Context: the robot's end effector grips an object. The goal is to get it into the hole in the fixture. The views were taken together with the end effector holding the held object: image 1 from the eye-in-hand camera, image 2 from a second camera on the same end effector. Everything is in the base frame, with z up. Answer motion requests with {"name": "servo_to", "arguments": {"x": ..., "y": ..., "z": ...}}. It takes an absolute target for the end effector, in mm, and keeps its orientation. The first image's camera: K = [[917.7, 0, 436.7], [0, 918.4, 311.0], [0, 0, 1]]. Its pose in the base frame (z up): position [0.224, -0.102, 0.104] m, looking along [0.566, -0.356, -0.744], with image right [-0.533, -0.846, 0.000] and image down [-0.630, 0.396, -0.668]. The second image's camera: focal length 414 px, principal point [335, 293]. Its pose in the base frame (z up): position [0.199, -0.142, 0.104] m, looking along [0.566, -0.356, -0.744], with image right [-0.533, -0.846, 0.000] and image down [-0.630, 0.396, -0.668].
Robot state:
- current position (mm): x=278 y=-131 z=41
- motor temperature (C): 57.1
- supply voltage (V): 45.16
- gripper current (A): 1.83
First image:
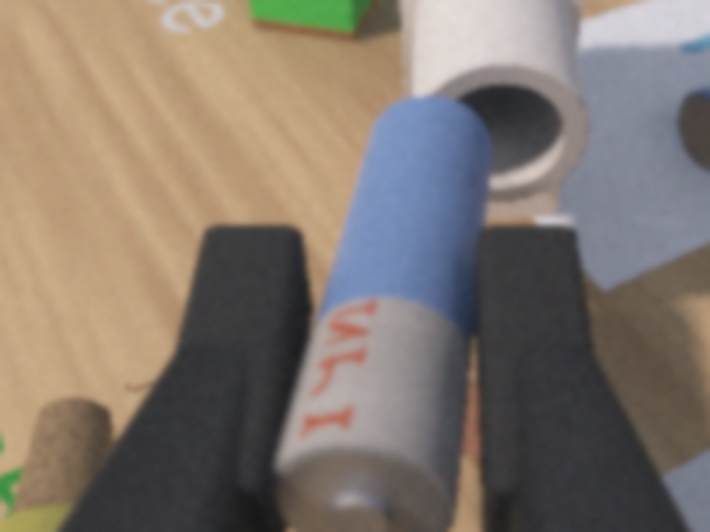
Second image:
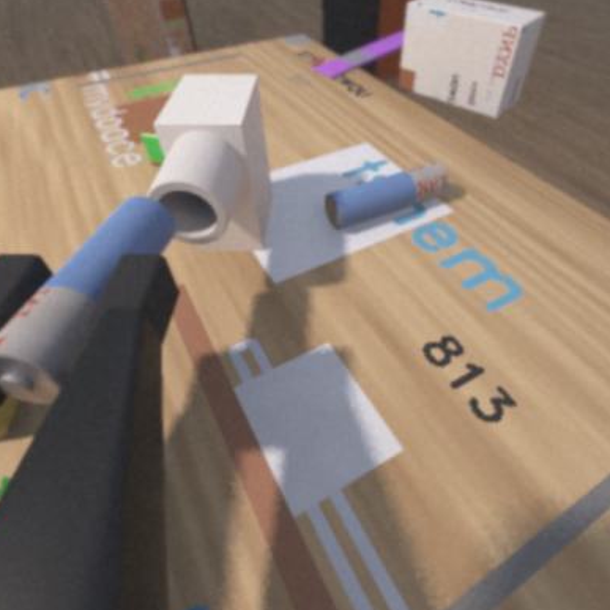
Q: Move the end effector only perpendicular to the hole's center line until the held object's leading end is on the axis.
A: {"name": "servo_to", "arguments": {"x": 274, "y": -138, "z": 39}}
